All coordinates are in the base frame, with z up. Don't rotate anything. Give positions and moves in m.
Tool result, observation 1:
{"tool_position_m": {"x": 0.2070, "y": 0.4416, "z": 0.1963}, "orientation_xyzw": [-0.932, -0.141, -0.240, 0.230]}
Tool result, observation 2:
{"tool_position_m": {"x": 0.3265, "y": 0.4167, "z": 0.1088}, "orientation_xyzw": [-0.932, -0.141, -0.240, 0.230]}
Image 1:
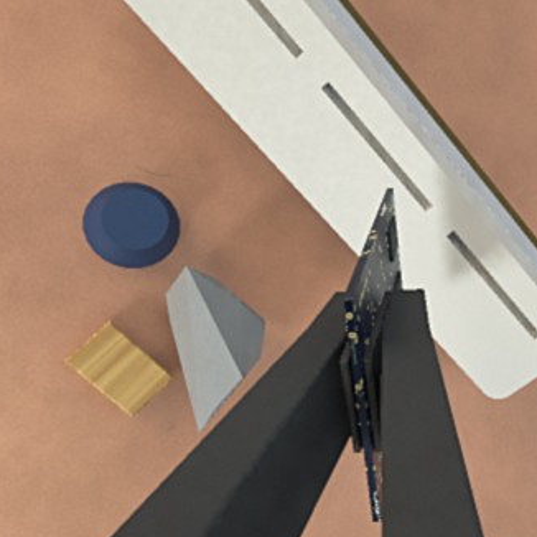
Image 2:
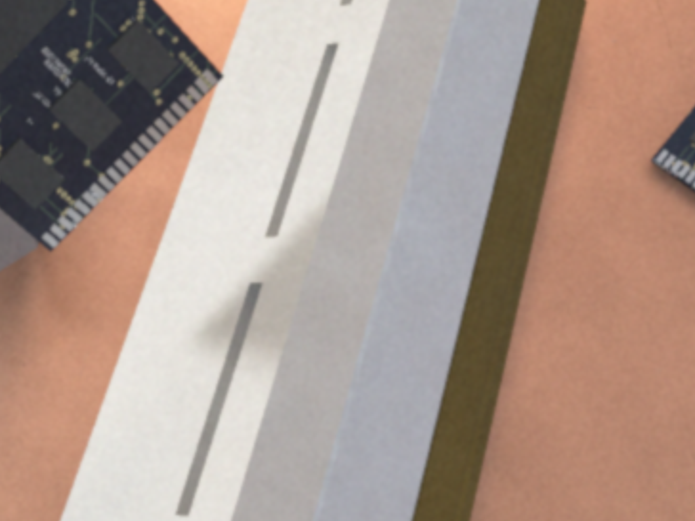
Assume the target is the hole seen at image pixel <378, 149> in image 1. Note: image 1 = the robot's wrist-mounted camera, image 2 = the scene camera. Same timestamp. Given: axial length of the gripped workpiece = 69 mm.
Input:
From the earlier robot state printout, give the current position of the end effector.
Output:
{"x": 0.3265, "y": 0.4167, "z": 0.1088}
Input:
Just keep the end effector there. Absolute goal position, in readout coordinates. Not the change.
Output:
{"x": 0.3265, "y": 0.4167, "z": 0.1088}
